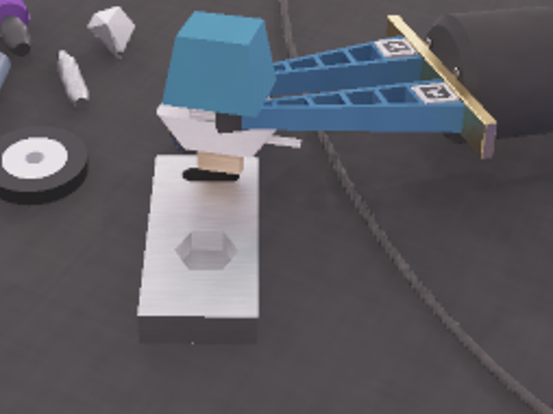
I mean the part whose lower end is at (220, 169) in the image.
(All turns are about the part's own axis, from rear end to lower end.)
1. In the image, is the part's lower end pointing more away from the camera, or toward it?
Away
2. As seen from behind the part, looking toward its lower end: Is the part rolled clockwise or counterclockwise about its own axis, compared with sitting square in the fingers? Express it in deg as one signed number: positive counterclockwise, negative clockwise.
-28.2
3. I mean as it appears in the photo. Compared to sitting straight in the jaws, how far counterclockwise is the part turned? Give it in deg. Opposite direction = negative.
-28.2
